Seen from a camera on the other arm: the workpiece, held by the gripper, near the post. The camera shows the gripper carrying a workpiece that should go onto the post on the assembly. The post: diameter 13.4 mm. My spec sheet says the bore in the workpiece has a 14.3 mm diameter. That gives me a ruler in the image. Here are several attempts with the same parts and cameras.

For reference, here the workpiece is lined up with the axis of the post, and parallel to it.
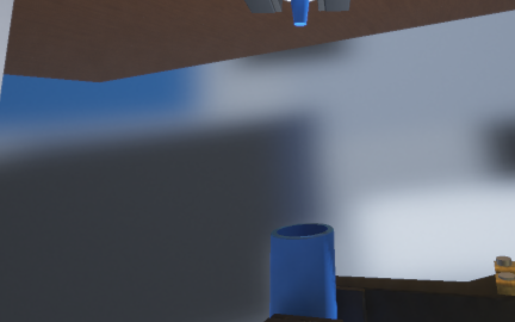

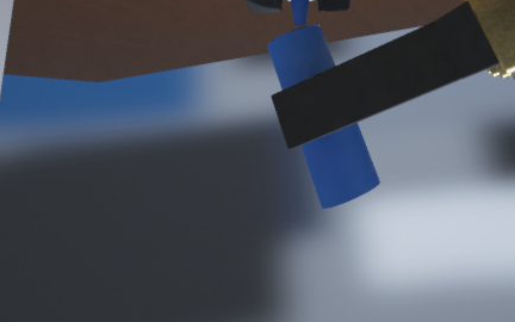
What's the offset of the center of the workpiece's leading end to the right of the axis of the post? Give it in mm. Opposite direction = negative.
-2
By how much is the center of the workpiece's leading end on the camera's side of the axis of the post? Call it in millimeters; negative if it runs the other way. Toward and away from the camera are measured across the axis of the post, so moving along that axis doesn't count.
4
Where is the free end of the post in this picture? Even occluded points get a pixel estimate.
(300, 24)

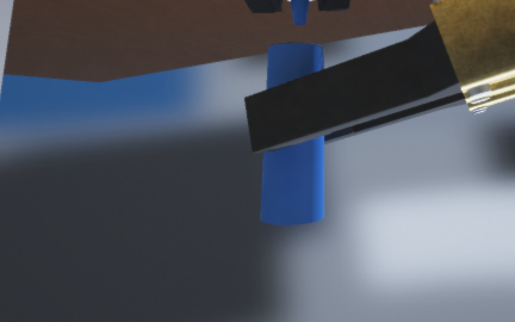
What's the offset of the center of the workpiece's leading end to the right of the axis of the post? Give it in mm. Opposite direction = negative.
-1
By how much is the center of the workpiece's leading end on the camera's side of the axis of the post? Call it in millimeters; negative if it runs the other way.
2
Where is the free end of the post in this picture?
(300, 24)
